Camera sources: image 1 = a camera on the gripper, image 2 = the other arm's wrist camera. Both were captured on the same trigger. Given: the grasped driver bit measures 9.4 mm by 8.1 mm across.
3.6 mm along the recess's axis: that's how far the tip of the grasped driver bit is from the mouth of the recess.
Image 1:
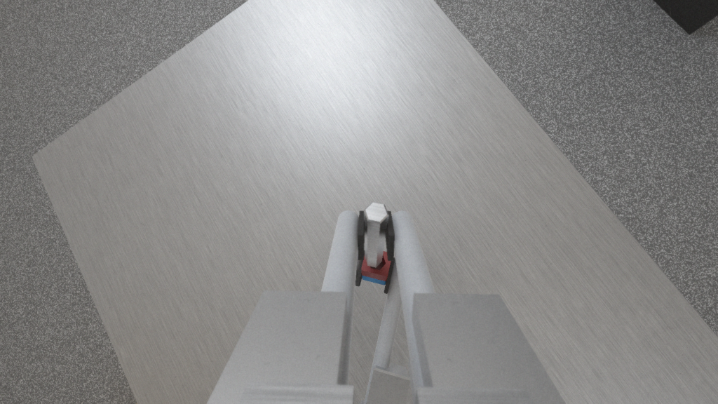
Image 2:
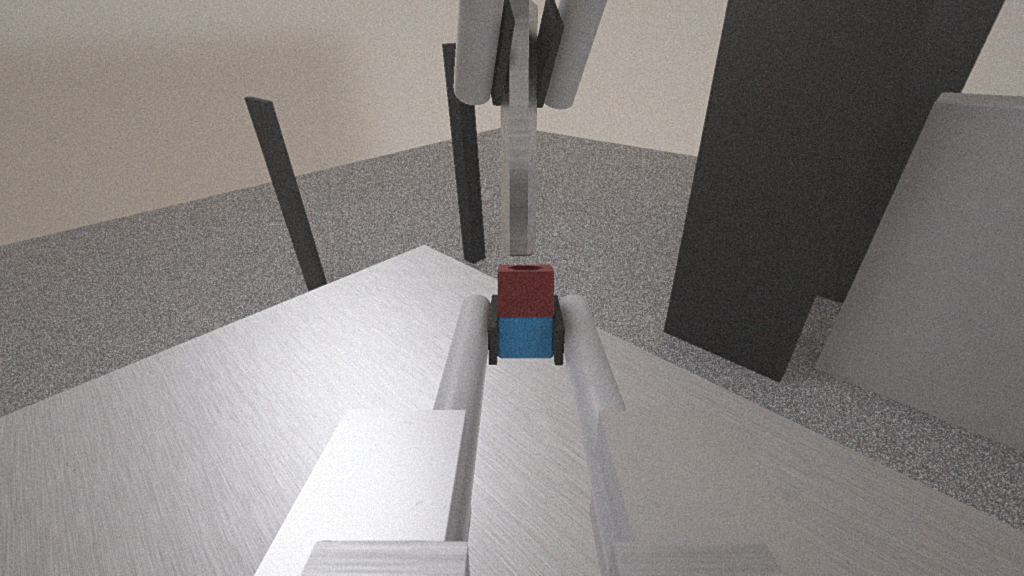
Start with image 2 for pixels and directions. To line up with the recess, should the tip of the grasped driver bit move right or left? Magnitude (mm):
Right, 1.9 mm
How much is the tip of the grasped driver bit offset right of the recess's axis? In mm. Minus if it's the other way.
-1.9
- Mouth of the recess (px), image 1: (376, 261)
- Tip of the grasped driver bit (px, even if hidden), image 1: (373, 259)
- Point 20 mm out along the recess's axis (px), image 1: (378, 250)
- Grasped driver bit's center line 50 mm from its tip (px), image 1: (375, 224)
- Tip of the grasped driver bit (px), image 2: (518, 255)
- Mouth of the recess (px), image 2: (525, 267)
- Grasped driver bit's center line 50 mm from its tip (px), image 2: (518, 56)
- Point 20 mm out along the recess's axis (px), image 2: (525, 193)
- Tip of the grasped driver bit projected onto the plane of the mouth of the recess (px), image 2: (518, 267)
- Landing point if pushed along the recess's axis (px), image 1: (373, 261)
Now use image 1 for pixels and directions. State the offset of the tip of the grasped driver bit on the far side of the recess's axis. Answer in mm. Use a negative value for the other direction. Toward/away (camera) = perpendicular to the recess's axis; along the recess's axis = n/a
-0.2
